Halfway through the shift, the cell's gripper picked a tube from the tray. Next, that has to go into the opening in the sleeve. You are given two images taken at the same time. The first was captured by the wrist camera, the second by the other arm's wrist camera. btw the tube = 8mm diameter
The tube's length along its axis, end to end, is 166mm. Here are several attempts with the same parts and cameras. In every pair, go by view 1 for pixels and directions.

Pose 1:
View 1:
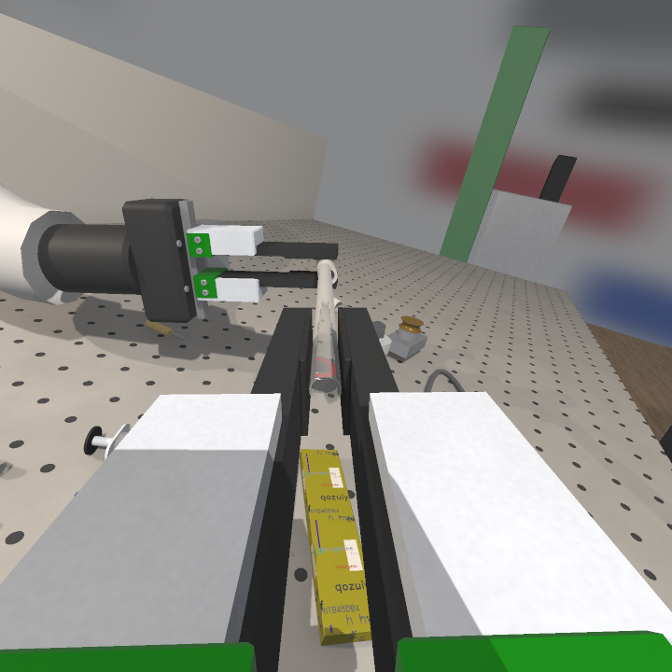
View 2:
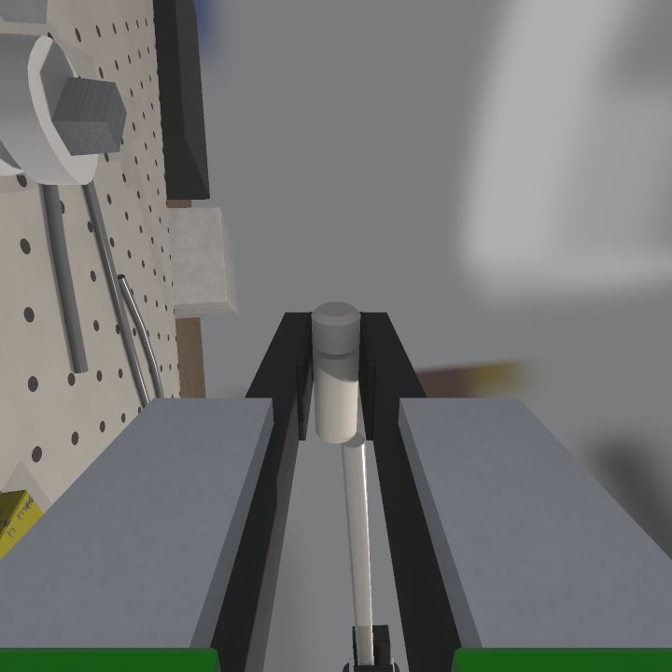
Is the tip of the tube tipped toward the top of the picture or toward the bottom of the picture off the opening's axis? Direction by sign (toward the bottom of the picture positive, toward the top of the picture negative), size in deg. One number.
+4
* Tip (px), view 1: (324, 268)
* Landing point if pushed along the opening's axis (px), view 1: (324, 267)
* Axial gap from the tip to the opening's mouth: 2.9 mm

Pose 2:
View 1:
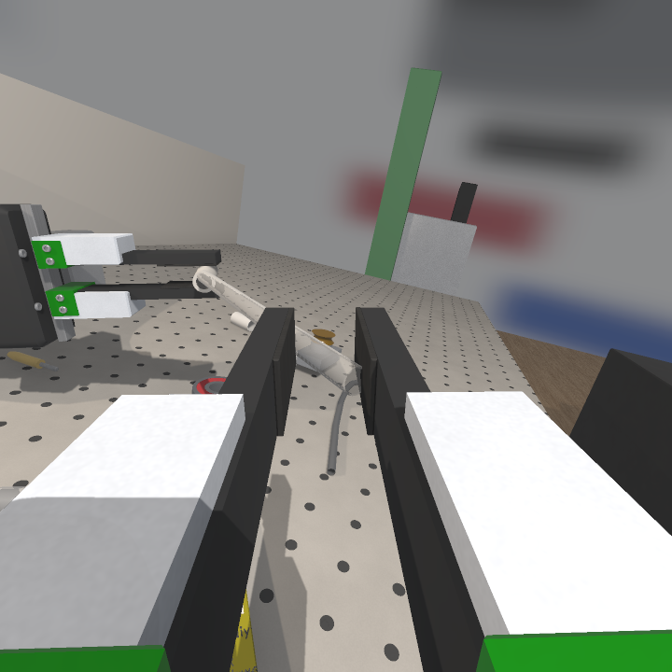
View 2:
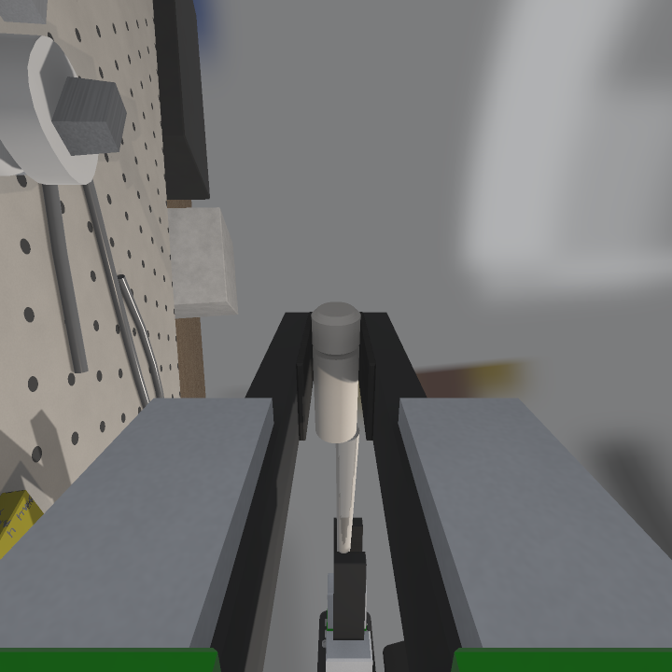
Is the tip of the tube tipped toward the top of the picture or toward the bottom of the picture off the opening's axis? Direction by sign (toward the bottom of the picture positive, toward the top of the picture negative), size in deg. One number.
0
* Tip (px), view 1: (203, 276)
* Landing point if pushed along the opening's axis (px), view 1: (204, 275)
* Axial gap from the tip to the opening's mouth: 1.3 mm

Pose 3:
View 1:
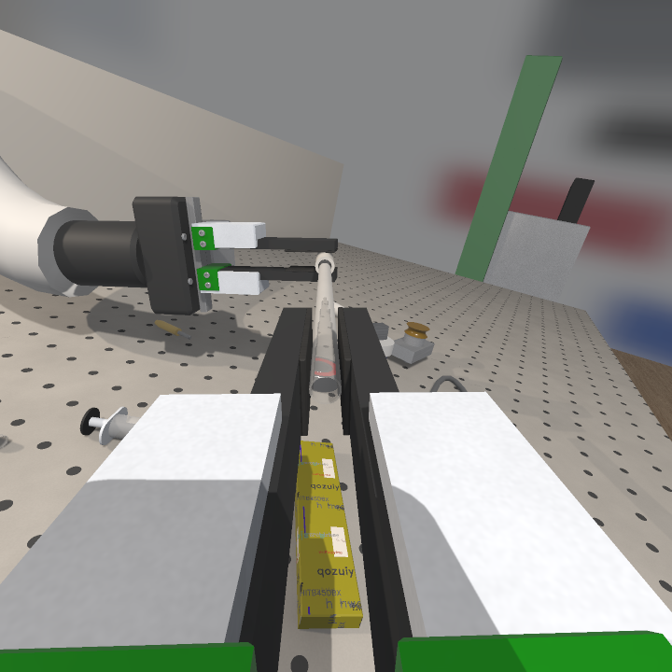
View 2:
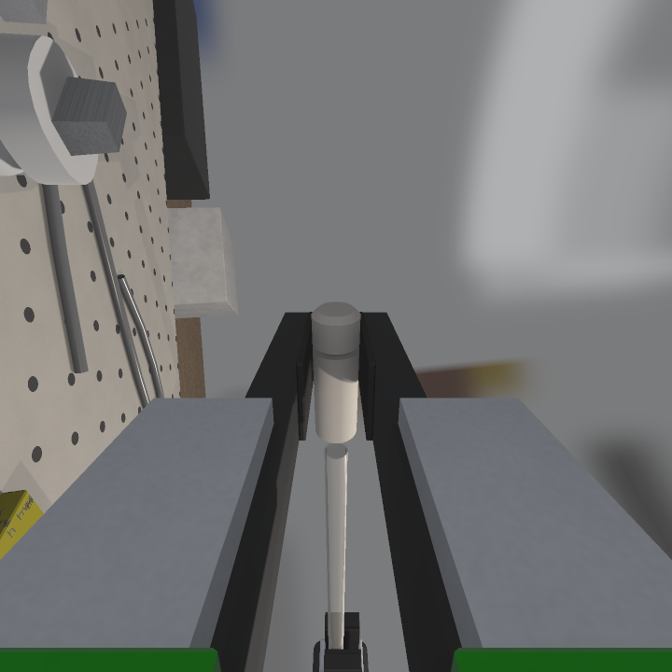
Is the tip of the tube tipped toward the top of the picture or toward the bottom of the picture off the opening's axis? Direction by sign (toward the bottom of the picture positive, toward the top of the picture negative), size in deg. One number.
0
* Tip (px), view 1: (324, 268)
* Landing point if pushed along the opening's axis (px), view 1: (324, 266)
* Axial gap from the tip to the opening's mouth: 10.0 mm
